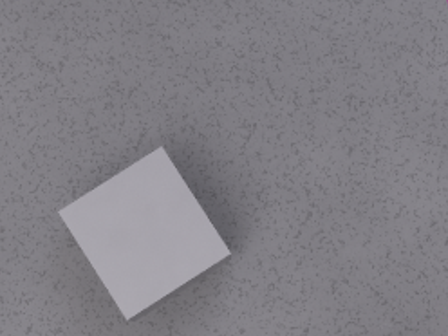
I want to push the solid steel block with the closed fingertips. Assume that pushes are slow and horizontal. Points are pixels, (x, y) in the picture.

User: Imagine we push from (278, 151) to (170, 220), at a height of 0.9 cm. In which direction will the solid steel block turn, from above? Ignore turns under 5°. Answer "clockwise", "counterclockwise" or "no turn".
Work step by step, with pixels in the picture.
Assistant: In the picture, it goes mostly left.
The center of mass is at (147, 236).
The push's line passes through the center of mass.
Pushing left, through the center of mass, slides it with almost no turn.
Answer: no turn
